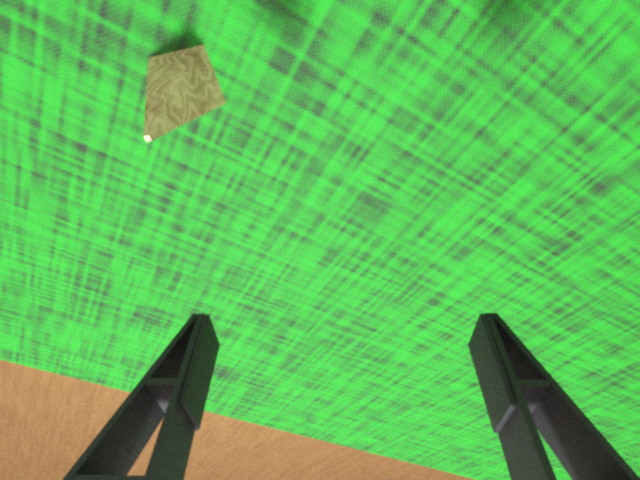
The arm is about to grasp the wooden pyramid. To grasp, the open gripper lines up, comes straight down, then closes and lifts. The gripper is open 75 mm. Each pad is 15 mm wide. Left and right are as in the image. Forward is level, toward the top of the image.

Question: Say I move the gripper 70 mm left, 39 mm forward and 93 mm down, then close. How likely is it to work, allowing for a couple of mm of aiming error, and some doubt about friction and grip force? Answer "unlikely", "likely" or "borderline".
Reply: borderline

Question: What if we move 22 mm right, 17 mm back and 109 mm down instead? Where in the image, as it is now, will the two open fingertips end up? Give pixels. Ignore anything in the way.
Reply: (307, 175) and (452, 172)

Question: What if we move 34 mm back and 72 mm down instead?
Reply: (259, 246) and (415, 245)
